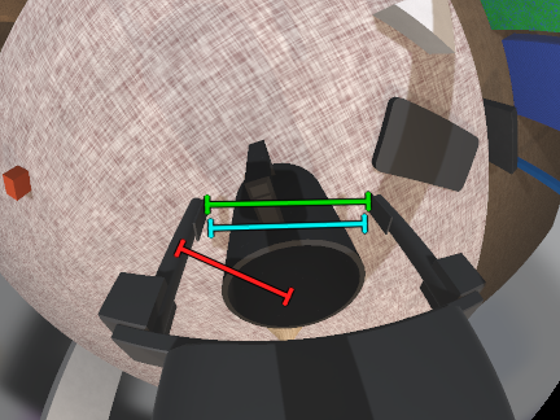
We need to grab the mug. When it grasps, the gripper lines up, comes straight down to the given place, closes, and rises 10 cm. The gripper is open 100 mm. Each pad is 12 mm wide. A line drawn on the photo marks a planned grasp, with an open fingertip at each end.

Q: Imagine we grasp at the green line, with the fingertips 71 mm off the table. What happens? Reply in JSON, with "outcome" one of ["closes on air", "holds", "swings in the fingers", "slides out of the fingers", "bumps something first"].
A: {"outcome": "holds"}
